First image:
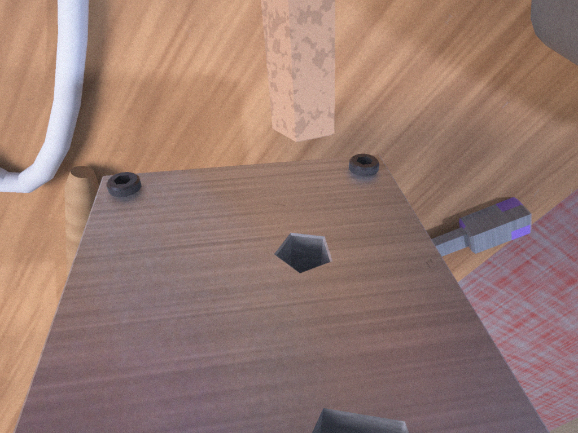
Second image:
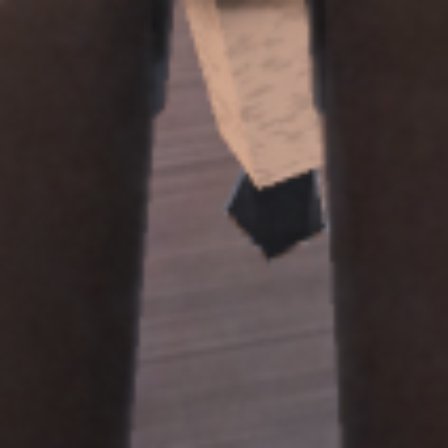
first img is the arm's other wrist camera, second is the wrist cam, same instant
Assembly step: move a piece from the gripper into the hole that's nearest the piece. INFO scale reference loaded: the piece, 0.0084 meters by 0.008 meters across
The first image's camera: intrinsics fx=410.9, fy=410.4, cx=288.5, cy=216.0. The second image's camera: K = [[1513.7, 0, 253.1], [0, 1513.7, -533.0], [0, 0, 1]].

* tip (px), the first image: (305, 128)
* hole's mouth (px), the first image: (304, 251)
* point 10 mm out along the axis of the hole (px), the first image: (306, 203)
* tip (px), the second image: (275, 131)
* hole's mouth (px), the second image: (278, 201)
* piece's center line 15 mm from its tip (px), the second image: (264, 68)
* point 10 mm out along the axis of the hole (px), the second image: (279, 175)
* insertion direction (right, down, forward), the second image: [0.00, 0.60, 0.80]
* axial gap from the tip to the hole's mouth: 22 mm
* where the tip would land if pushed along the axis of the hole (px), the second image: (273, 194)
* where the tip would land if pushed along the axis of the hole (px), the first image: (301, 248)
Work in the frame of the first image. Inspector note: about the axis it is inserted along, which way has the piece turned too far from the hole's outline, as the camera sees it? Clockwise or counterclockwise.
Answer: clockwise
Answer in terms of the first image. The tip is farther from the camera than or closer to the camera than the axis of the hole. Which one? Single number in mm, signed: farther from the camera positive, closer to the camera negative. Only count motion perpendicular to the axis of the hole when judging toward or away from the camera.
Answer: 1
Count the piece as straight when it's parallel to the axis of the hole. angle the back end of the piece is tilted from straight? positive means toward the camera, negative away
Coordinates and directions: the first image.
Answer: -2°
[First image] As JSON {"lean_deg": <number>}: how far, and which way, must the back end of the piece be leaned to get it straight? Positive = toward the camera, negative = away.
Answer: {"lean_deg": 2}
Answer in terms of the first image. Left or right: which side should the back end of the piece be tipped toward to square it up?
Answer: Right
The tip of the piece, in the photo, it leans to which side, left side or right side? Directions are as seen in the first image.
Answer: right
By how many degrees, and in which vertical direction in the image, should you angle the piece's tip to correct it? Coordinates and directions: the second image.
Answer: 2° up
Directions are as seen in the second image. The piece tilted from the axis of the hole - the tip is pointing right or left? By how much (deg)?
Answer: 4 degrees right
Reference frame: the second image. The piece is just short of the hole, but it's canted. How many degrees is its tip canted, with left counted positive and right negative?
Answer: -4°
